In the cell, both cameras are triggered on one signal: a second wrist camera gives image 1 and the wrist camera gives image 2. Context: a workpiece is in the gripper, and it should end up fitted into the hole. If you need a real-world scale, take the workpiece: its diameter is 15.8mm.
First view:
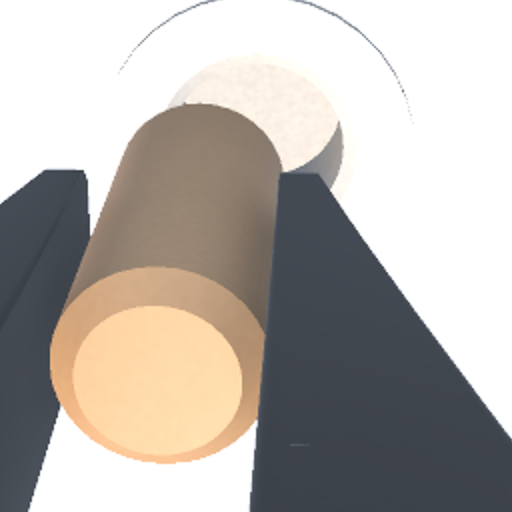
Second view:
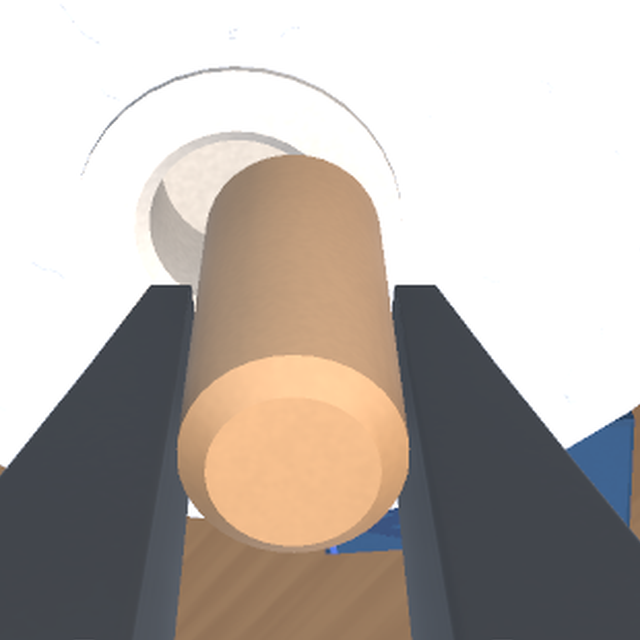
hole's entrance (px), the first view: (257, 151)
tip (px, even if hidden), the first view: (203, 175)
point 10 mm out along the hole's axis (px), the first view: (252, 187)
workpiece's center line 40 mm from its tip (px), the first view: (159, 374)
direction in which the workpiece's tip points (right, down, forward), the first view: [0.03, -0.40, 0.91]
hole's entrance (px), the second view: (238, 231)
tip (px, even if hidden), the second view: (293, 229)
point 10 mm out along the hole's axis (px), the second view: (235, 276)
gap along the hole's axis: 3.0 mm
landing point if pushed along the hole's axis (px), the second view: (293, 216)
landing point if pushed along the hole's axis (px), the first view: (205, 165)
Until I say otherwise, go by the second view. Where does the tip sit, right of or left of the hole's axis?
right
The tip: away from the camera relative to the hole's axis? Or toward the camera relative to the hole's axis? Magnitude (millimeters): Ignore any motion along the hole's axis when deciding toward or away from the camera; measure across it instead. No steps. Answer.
toward, 1.8 mm
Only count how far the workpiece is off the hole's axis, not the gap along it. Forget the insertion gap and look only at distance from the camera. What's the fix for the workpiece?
Move it away from the camera.
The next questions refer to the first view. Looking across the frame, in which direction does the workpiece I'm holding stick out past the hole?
To the left.
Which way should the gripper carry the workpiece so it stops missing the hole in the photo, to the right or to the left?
It should carry it to the right.
